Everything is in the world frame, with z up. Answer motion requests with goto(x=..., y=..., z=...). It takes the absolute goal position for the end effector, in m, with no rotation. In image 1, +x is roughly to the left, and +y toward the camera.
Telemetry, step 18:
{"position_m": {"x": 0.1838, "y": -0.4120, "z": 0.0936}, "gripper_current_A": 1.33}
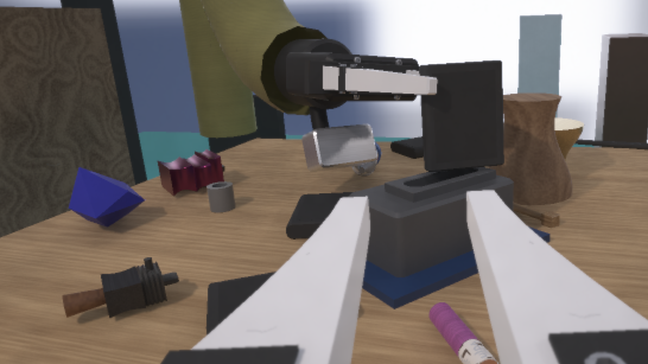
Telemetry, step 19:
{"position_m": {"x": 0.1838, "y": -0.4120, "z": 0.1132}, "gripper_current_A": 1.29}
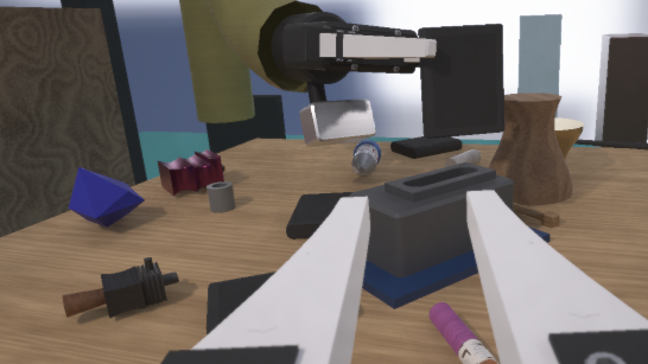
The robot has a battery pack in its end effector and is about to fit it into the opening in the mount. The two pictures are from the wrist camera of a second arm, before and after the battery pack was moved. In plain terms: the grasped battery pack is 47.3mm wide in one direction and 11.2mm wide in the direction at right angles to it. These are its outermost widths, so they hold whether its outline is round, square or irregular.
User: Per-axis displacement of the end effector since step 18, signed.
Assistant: {"x": 0.0000, "y": 0.0000, "z": 0.0196}
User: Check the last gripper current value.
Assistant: 1.29 A
